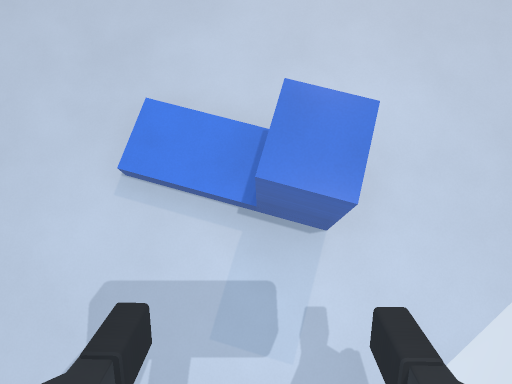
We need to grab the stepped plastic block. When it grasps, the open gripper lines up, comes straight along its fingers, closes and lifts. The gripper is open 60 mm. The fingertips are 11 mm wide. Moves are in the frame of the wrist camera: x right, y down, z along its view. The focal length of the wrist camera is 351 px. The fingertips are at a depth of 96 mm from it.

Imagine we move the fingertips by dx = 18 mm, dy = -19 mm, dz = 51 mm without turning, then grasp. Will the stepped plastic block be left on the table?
Yes.

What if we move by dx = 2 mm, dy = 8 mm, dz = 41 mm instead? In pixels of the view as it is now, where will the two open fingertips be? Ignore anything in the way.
(188, 305) and (341, 307)

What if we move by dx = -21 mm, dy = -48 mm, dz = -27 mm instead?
(2, 131) and (308, 133)

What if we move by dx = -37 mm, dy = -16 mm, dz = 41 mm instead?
(87, 244) and (240, 247)

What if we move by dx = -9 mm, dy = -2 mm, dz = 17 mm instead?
(137, 299) and (324, 302)

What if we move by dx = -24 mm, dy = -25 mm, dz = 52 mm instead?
(131, 219) and (272, 220)
